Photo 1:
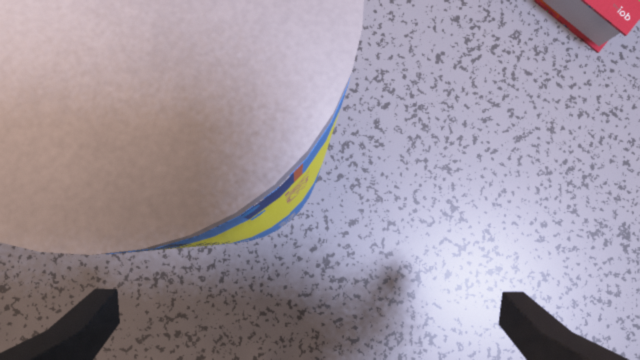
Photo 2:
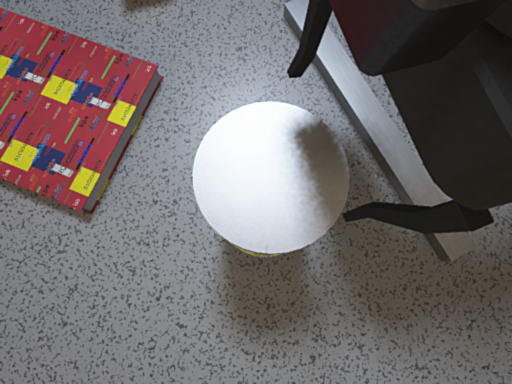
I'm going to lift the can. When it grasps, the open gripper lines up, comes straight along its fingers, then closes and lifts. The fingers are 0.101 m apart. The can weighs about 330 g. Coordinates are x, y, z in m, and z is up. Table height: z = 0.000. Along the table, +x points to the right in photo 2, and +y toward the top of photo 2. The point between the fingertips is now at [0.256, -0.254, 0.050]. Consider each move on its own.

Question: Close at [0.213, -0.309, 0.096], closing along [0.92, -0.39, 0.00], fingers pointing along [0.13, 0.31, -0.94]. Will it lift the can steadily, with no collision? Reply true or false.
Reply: true

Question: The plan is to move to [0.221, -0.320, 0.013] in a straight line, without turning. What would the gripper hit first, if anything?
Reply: The can

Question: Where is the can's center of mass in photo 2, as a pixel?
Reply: [266, 201]

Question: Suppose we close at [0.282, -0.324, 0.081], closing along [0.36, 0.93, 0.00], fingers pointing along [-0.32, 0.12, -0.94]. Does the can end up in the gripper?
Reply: No.

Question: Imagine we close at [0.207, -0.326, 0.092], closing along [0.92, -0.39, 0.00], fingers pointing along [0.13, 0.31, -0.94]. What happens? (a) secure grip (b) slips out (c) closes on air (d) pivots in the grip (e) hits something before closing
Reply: b

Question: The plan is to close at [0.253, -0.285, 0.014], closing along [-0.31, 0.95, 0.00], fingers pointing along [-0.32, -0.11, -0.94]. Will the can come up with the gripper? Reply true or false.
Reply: false
